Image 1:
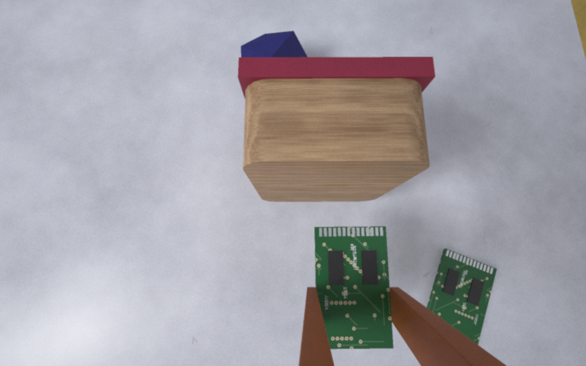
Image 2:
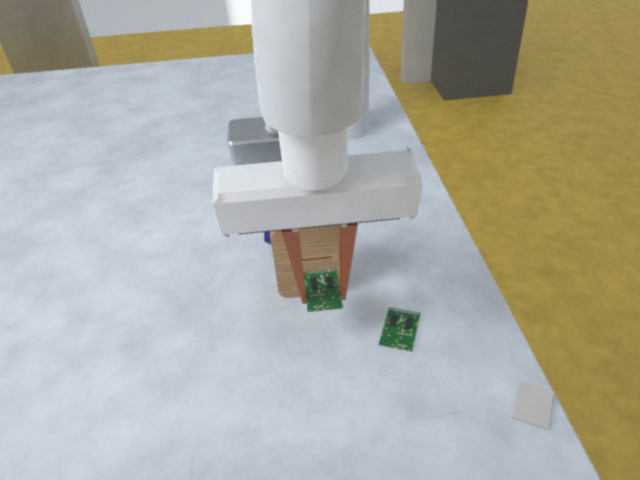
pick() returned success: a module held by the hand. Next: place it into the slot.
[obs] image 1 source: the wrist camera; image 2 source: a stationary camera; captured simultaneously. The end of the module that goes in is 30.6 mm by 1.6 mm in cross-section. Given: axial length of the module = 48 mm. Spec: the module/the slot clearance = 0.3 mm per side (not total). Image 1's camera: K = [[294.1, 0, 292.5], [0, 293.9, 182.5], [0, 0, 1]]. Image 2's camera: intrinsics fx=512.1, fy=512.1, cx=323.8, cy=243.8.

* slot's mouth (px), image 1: [341, 185]
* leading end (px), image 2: [320, 270]
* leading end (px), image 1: [349, 226]
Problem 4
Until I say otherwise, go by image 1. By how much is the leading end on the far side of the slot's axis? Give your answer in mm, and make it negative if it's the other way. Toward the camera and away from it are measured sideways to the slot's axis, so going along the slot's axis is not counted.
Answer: -1
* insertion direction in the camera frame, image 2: [-0.09, -0.62, 0.78]
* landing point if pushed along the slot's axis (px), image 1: [347, 184]
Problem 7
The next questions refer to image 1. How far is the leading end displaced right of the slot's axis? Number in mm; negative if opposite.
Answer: 3
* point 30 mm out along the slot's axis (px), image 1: [344, 254]
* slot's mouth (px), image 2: [315, 259]
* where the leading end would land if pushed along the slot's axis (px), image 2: [318, 257]
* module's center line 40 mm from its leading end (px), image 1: [353, 325]
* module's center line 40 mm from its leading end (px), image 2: [324, 302]
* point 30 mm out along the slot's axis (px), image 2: [318, 280]
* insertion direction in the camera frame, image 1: [0.00, -0.98, 0.22]
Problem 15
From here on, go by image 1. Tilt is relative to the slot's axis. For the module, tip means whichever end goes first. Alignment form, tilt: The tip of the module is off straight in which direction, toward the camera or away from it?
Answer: The tip is off straight by 3° toward the camera.
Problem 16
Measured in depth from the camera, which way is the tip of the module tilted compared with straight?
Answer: Toward the camera
